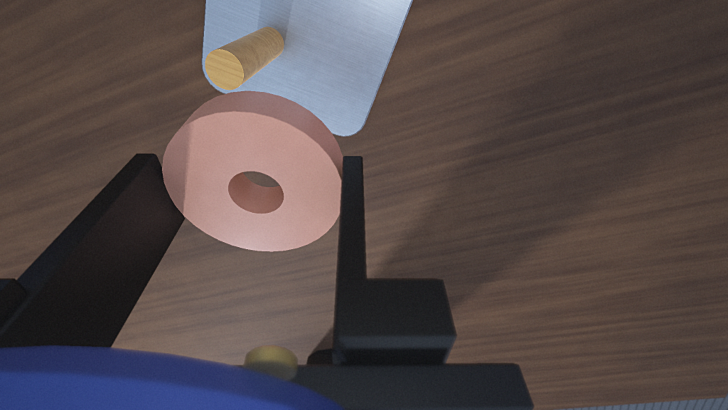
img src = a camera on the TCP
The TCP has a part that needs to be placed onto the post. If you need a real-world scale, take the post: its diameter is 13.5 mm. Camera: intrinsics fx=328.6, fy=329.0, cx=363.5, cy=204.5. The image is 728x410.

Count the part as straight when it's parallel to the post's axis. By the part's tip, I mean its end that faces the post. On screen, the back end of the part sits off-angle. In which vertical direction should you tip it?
Up
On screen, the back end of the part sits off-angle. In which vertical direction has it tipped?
Down
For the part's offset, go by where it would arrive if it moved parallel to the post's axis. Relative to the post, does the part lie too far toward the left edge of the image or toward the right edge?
It lies too far toward the right edge.
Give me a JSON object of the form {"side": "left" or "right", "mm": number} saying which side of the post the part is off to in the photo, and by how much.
{"side": "right", "mm": 23}
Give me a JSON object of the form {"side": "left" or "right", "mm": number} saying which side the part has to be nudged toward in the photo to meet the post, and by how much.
{"side": "left", "mm": 23}
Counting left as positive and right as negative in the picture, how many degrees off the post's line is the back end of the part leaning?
-5°
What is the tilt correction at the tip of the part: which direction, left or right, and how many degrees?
Right, 5°
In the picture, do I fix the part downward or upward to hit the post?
Fix it upward in the picture.
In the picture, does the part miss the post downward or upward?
It misses downward in the picture.
